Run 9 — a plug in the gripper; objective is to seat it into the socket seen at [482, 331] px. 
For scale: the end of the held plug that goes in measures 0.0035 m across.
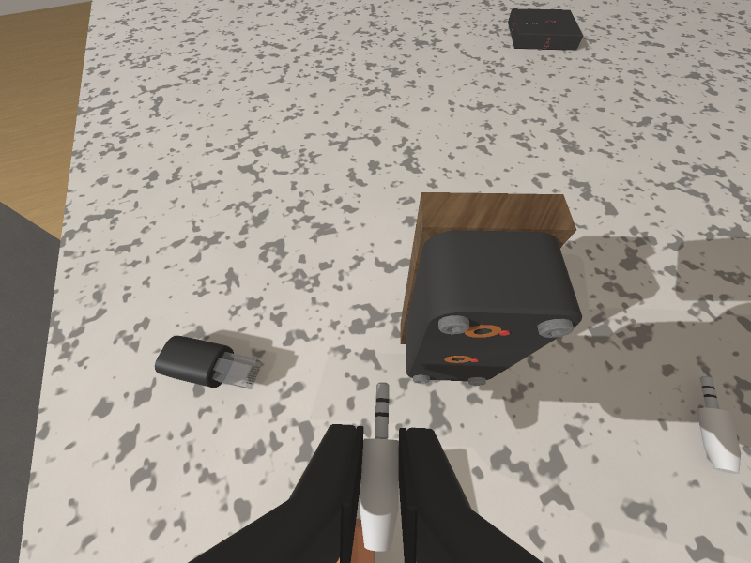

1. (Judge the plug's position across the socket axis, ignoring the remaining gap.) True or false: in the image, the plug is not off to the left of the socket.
False
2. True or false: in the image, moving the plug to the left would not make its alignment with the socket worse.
False
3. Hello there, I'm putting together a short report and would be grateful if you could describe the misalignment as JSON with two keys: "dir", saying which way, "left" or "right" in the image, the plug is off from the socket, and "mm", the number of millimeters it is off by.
{"dir": "left", "mm": 25}
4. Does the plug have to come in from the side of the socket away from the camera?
Yes
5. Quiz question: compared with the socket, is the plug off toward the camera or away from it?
Away from it
